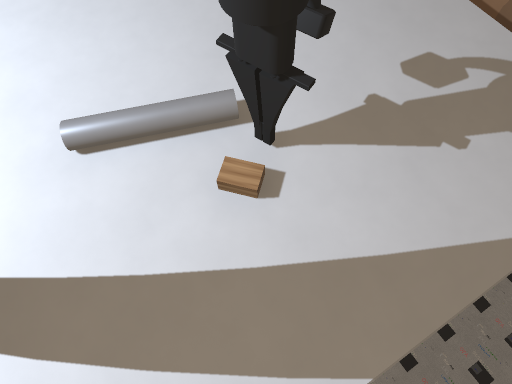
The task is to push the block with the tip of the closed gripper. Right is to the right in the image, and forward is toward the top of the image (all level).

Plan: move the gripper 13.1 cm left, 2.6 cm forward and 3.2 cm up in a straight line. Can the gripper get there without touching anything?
No.
